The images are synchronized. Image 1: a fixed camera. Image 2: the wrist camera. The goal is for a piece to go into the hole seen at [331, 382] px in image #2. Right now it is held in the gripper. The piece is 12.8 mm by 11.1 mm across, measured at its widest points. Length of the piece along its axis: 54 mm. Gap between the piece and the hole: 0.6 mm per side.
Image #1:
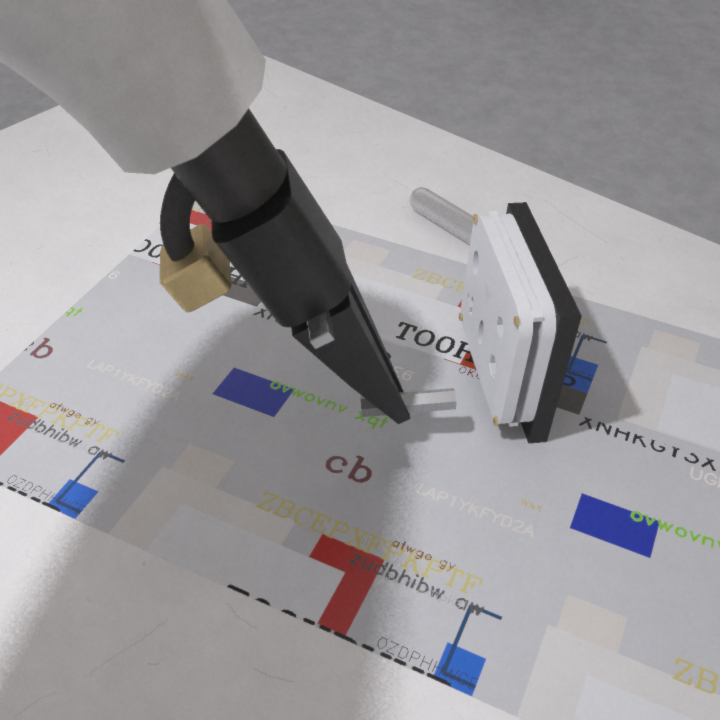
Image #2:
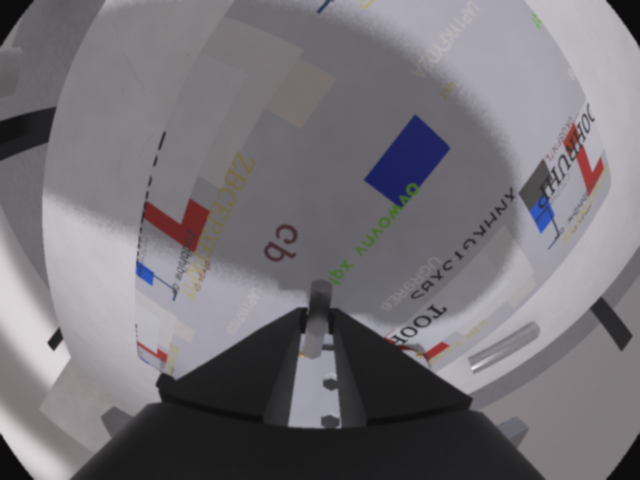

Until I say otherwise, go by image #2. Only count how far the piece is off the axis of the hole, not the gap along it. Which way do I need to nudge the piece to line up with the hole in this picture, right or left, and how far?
Right, 15 mm
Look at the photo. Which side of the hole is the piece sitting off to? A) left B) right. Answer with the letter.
A
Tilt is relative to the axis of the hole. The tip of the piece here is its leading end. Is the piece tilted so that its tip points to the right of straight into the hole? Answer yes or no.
no
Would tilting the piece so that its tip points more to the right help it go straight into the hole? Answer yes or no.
yes
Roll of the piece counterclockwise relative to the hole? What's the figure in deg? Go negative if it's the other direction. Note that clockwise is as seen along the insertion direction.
+3
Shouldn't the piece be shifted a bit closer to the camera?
Yes
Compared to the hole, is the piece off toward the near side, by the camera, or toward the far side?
Toward the far side, 9 mm.
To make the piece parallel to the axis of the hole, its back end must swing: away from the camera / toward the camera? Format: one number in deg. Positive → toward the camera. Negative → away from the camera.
+6
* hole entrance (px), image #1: [492, 366]
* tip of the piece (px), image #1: [454, 398]
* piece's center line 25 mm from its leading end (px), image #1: [411, 402]
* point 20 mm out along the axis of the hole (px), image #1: [459, 368]
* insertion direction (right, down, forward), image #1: [0.99, -0.07, 0.11]
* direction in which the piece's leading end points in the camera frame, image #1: [1.00, -0.09, -0.02]
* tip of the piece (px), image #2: [312, 352]
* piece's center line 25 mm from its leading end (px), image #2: [316, 326]
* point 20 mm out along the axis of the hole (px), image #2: [333, 369]
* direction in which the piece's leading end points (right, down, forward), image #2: [-0.11, 0.91, 0.39]
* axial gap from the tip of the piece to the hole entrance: 25 mm
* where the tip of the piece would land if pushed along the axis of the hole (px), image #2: [312, 369]
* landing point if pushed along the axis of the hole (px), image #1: [496, 395]
